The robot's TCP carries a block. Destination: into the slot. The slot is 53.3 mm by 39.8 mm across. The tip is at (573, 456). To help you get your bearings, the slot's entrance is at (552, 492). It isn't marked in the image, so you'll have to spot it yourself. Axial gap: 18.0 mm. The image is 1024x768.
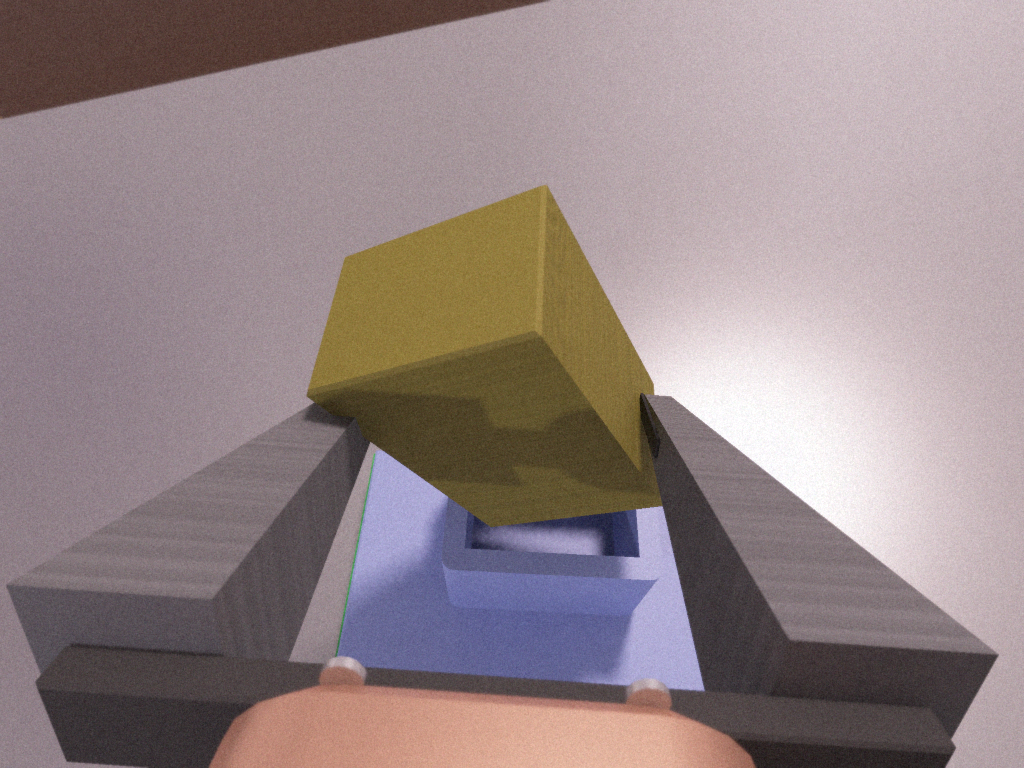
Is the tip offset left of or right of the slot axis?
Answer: right
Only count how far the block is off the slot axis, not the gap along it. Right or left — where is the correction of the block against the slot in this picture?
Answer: Left
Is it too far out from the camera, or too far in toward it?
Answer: Too far out from the camera, 4.7 mm.
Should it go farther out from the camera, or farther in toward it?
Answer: Farther in toward the camera, 4.7 mm.
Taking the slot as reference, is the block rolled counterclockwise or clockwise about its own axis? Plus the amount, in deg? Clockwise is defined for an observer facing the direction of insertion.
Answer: clockwise, 1 deg
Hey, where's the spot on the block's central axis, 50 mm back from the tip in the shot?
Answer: (496, 369)
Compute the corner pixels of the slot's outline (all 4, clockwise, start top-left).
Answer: (474, 434), (630, 442), (639, 557), (464, 548)
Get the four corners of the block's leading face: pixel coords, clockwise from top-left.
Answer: (502, 418), (651, 387), (661, 504), (495, 525)
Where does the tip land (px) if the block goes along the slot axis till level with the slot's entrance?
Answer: (567, 482)
